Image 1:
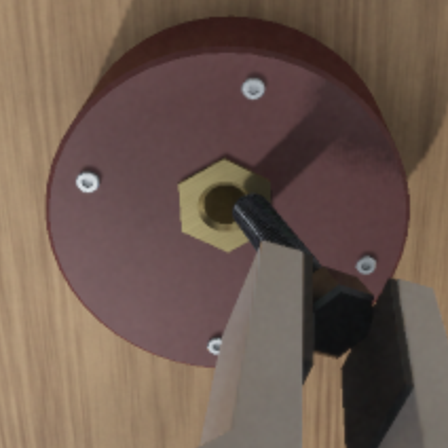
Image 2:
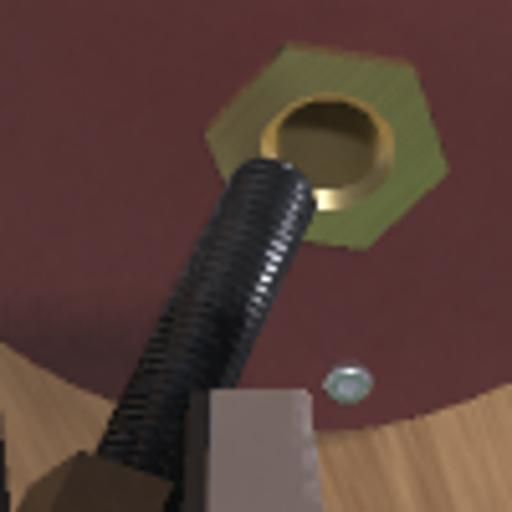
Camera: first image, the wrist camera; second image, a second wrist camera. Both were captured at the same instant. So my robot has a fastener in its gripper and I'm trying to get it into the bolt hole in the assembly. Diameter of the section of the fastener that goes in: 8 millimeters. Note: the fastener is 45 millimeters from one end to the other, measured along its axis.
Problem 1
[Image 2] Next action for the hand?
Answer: Tilt the fastener's tail end 18 degrees right and 5 degrees towards the camera, pivoting on its tip. Shift the fastener 5 mm right and 2 mm towards the camera. Then guide it straight in.
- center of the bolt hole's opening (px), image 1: [226, 207]
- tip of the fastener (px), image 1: [250, 209]
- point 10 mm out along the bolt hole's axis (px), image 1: [224, 228]
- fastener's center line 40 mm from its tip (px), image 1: [326, 307]
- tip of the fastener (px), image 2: [274, 191]
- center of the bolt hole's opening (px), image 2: [327, 153]
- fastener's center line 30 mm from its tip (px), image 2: [156, 438]
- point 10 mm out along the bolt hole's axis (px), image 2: [330, 221]
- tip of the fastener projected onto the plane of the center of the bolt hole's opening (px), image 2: [274, 174]
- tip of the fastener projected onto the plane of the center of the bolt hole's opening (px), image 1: [250, 204]
